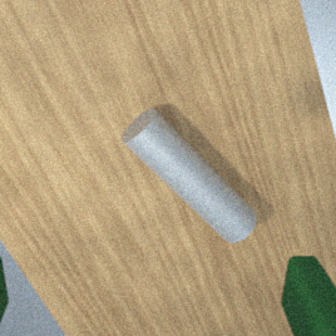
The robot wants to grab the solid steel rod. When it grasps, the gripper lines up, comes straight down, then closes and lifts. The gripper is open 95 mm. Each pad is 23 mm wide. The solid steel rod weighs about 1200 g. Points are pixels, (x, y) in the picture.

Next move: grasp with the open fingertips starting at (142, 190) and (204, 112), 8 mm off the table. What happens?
It swings in the fingers, since they grip too far from its center of mass.
